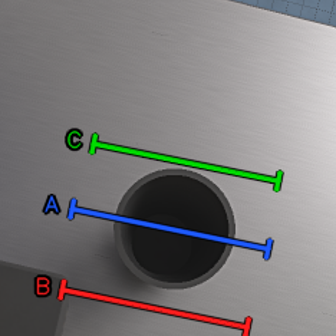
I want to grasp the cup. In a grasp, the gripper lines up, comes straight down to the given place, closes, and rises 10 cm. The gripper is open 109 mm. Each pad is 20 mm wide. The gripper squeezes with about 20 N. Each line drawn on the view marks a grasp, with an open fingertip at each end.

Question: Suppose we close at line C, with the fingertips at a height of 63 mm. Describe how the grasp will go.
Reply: It slips out as the fingers close.
